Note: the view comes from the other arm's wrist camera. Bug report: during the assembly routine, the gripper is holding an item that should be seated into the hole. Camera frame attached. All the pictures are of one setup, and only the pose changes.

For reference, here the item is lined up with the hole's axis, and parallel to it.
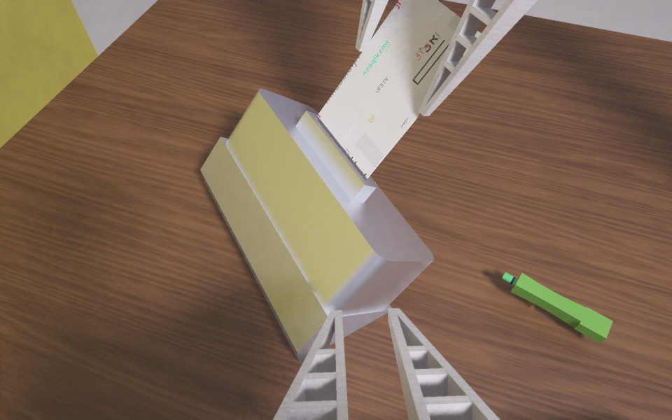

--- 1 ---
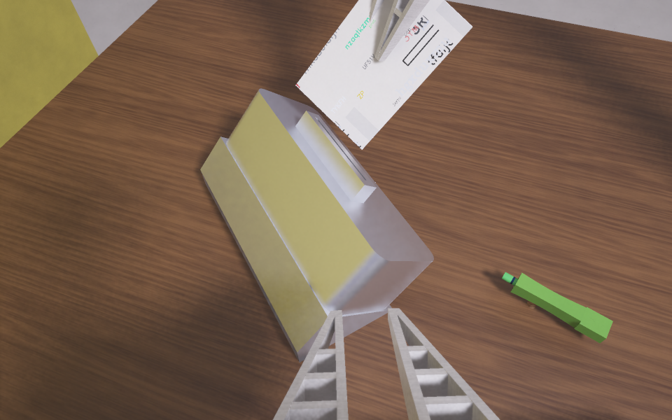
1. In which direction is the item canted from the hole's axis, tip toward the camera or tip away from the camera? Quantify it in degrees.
3.1° away
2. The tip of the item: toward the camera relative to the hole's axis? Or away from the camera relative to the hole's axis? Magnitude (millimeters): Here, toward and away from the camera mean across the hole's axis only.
18.7 mm away
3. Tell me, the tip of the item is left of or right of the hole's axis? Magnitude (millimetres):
14.9 mm left
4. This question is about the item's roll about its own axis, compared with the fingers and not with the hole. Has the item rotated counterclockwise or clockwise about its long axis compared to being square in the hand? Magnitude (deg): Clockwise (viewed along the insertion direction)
29.6° counterclockwise
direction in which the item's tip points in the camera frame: [-0.61, 0.65, 0.45]

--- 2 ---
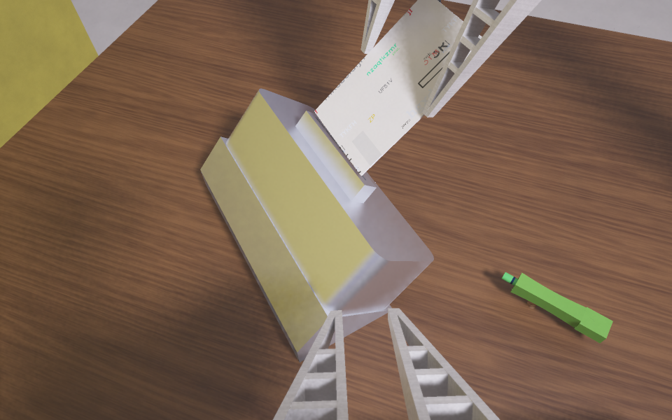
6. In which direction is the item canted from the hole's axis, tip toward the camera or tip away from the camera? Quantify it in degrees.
6.4° toward
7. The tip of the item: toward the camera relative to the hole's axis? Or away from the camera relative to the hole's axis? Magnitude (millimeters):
3.8 mm toward
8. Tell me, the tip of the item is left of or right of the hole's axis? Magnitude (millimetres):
3.1 mm left
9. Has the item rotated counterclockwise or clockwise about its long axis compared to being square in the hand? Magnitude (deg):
0.1° counterclockwise
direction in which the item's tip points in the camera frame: [-0.69, 0.66, 0.30]

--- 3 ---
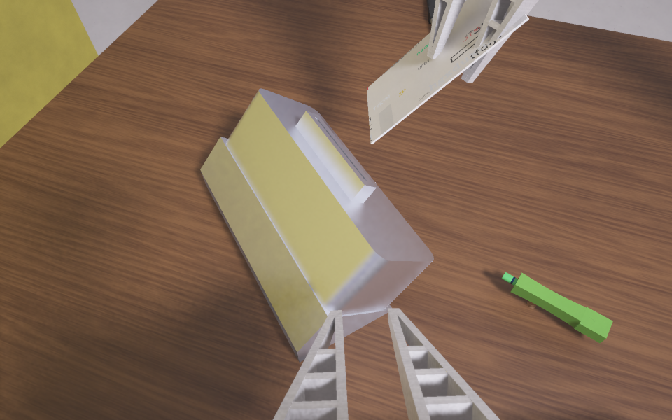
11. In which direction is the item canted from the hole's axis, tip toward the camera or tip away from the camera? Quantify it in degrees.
7.5° away
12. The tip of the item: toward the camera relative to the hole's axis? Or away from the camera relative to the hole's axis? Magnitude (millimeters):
2.5 mm away
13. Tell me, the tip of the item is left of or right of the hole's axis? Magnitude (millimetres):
1.9 mm right
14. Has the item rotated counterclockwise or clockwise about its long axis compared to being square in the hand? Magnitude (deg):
29.0° clockwise
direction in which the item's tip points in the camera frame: [-0.70, 0.51, 0.50]

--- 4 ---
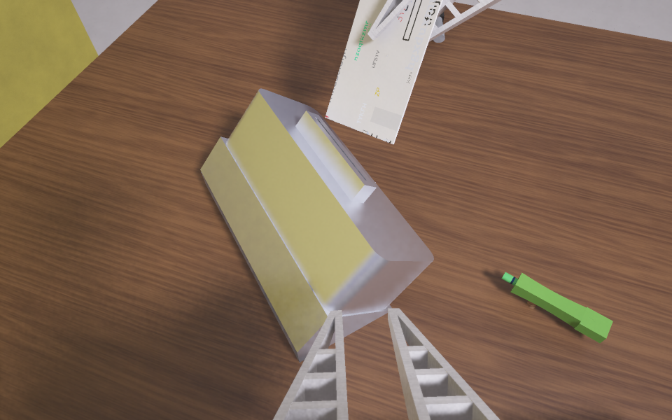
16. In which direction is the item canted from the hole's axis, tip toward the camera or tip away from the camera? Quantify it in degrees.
10.7° toward
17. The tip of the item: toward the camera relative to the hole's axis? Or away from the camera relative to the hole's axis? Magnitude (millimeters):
7.5 mm away
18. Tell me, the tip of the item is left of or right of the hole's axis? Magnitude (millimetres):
2.0 mm right
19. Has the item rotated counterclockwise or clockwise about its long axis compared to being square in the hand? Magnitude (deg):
30.3° clockwise
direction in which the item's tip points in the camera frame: [-0.29, 0.92, 0.25]

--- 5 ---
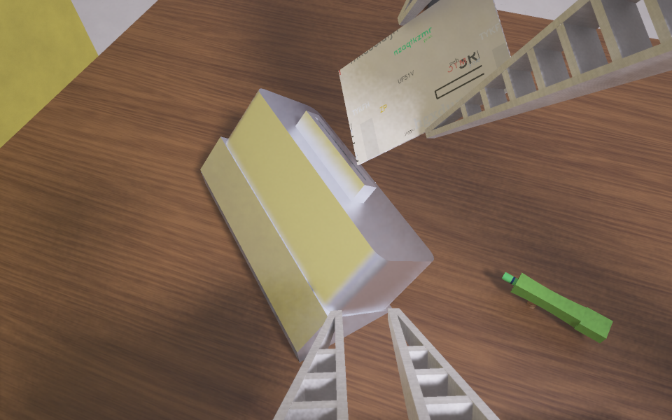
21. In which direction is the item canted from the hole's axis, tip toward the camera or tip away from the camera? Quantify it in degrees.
22.0° away
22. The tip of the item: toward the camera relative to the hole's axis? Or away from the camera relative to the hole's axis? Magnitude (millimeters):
6.4 mm toward
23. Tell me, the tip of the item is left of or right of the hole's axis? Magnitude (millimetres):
6.2 mm left
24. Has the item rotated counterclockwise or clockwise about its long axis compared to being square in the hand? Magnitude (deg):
0.0°
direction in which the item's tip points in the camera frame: [-0.70, 0.29, 0.65]
